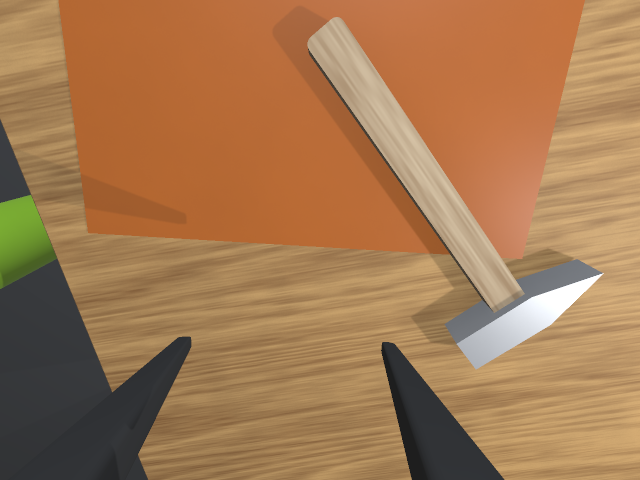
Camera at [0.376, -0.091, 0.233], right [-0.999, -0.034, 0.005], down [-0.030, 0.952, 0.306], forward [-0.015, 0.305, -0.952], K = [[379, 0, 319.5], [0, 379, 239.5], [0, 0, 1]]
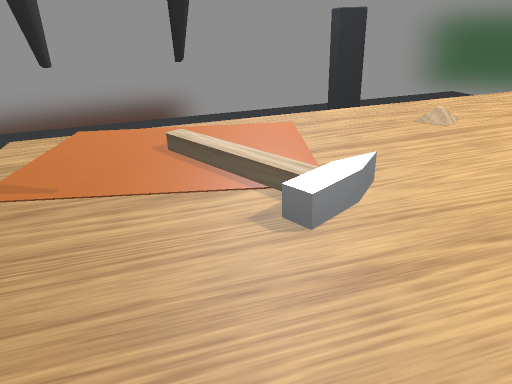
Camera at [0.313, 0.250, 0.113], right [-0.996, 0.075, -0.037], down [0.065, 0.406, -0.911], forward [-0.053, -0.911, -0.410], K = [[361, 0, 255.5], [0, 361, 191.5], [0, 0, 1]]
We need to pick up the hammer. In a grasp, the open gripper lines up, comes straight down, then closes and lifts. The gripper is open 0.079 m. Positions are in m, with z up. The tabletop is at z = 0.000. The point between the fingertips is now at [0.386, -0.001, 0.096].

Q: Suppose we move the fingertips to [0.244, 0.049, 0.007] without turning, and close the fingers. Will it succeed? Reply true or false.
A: false

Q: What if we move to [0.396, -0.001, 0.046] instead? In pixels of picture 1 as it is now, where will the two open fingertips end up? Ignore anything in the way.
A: [203, 289] and [349, 293]

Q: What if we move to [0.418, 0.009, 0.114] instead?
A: [93, 391] and [303, 396]

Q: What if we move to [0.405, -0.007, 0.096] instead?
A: [144, 327] and [337, 332]

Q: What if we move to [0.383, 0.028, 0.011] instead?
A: [241, 307] and [362, 310]

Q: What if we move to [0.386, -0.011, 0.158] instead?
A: [108, 446] and [424, 454]

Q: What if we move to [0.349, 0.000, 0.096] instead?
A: [282, 346] and [470, 351]
